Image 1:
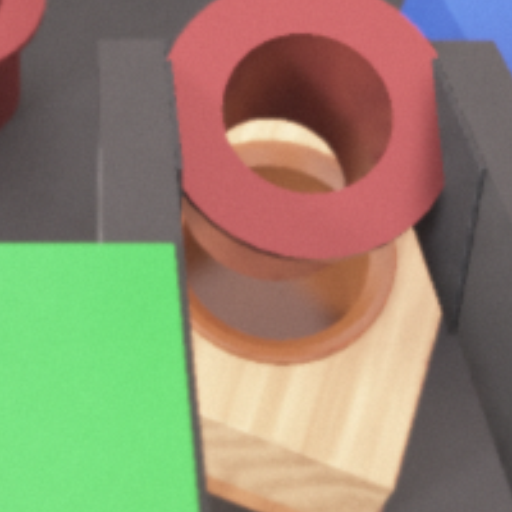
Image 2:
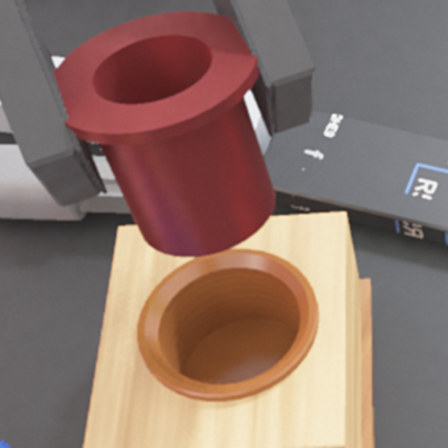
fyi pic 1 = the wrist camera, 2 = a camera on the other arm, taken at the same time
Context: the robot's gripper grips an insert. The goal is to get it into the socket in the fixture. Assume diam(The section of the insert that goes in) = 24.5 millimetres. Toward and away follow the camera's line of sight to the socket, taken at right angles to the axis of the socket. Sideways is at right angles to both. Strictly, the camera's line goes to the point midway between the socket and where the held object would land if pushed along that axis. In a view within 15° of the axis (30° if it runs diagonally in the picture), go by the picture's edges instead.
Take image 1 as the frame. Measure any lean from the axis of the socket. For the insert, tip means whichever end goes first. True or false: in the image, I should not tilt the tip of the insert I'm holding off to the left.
True
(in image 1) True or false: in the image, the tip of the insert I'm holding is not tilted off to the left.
False
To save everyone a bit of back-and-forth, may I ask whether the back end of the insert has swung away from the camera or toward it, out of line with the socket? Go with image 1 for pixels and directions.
Toward
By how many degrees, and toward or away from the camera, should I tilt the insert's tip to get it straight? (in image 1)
9 degrees, toward the camera.
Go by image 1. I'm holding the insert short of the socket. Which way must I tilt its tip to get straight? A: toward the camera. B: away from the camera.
A
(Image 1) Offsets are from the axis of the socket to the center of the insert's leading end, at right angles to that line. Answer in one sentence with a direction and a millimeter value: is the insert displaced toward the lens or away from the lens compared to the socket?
It is displaced 4.9 mm toward the lens.
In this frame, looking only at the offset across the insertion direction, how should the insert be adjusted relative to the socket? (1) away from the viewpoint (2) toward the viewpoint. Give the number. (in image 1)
1
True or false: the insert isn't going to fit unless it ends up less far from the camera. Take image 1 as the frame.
False
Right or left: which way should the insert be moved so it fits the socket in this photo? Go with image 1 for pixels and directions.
right
